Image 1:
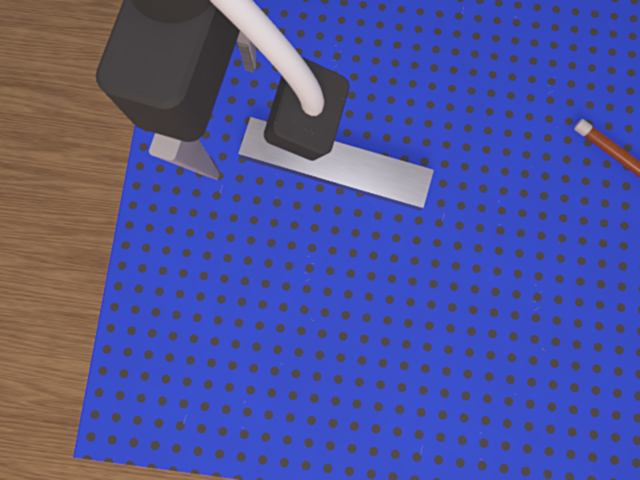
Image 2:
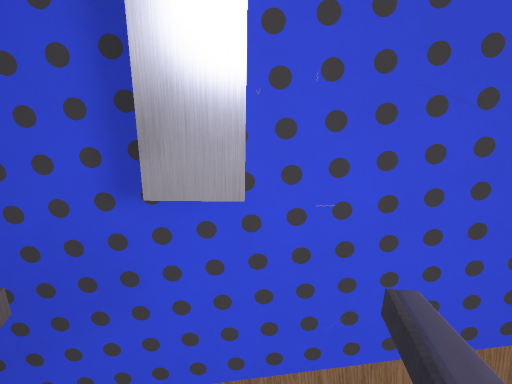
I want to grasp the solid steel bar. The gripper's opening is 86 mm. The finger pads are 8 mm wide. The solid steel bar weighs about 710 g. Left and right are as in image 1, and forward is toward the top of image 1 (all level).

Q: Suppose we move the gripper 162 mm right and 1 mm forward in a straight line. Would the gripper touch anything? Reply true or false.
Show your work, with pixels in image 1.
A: Path of the gripper's tip: [233, 120] to [436, 119]
Height above the table: 71 mm to 71 mm
Nothing is in the way.
Answer: false
